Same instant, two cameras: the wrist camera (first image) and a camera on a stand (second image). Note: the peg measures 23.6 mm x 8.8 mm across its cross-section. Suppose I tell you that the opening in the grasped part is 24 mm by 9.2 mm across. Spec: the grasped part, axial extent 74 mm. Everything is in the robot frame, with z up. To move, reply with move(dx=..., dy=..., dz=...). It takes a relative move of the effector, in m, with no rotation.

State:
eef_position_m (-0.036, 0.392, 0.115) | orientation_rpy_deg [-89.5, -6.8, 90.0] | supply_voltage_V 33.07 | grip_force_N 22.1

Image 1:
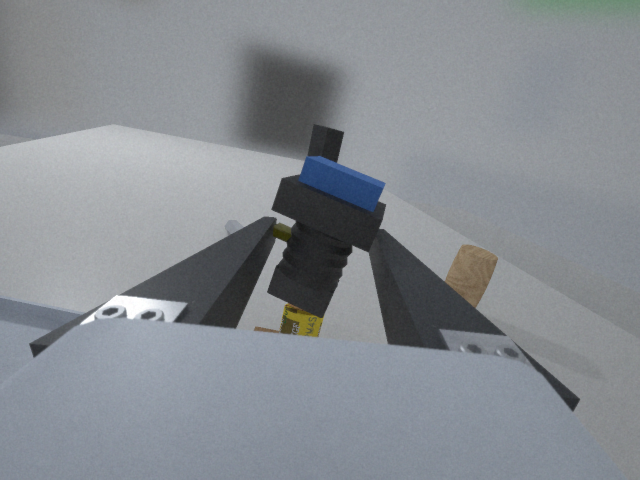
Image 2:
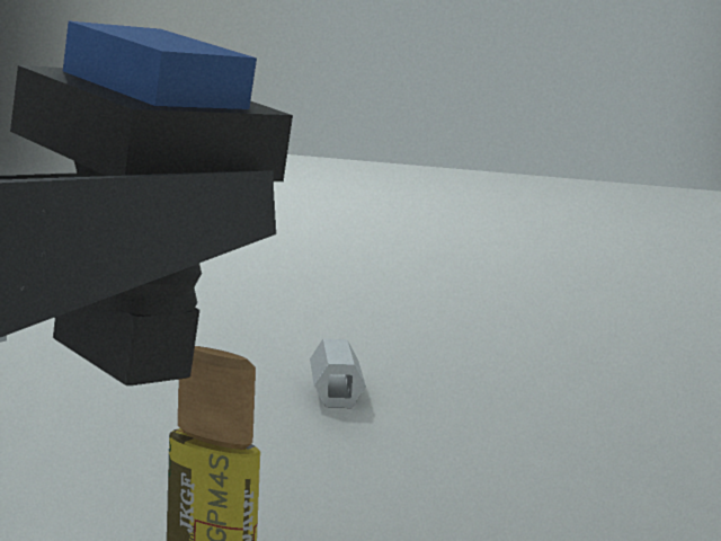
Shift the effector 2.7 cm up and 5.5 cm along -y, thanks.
move(dx=0.000, dy=-0.055, dz=0.027)
